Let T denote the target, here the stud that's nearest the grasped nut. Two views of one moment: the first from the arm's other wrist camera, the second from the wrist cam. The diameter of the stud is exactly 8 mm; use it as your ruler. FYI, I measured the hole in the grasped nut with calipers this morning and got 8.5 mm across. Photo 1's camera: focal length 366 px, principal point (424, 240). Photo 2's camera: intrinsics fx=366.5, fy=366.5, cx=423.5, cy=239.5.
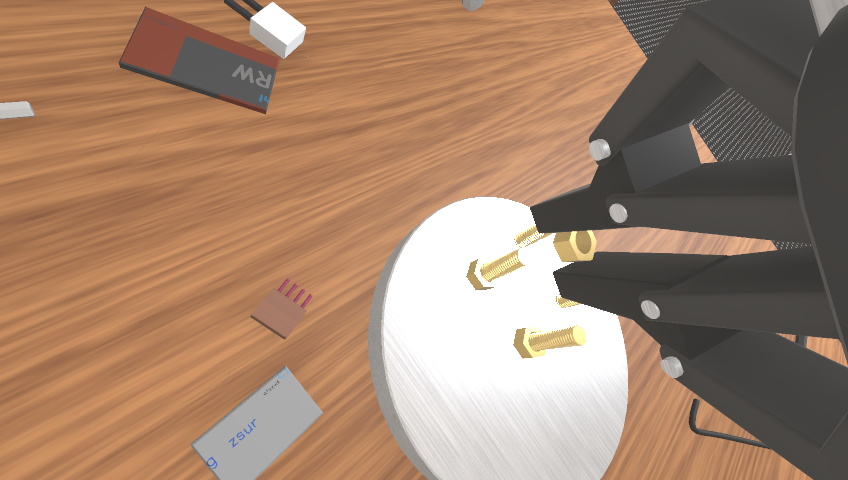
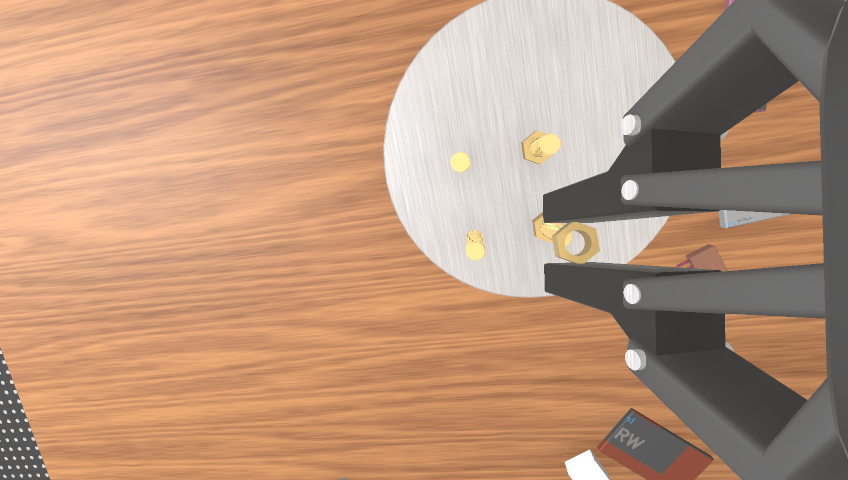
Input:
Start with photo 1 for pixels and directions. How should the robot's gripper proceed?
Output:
Swing the grasped nut's back end 12° up in the image, pivoting on its leading end. Move the grasped nut 1.5 mm up in the image and 1.5 mm closer to the camera. Then slide it straight on.
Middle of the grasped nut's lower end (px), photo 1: (566, 243)
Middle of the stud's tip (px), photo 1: (525, 256)
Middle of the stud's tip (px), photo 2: (562, 237)
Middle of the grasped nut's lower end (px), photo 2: (572, 242)
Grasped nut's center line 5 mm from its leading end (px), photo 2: (576, 242)
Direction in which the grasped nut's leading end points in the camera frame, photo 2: [0.11, 0.01, 0.99]
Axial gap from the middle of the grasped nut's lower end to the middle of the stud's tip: 18.3 mm
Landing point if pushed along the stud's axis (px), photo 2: (559, 233)
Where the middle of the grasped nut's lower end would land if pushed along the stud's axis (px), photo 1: (529, 259)
